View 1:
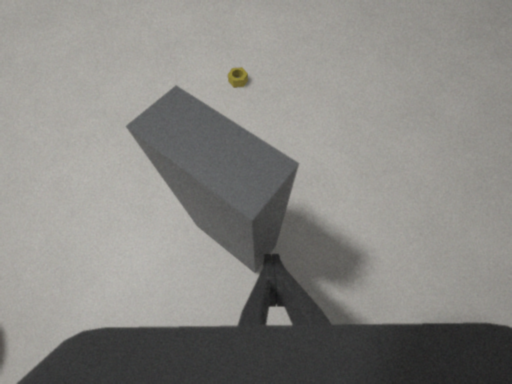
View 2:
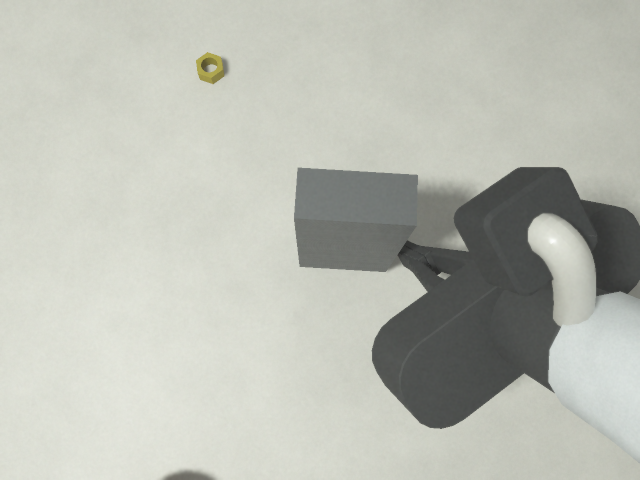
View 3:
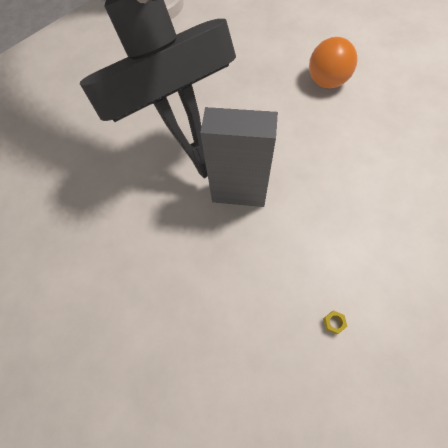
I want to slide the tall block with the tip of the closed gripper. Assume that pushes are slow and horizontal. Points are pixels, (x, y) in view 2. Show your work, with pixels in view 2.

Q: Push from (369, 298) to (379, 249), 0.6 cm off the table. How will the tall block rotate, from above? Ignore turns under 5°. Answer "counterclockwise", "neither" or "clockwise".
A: Center of mass: (349, 228)
Looking along the push, its line passes 2.4 cm right of the center of mass.
Pushing on the right turns it counterclockwise.
Answer: counterclockwise
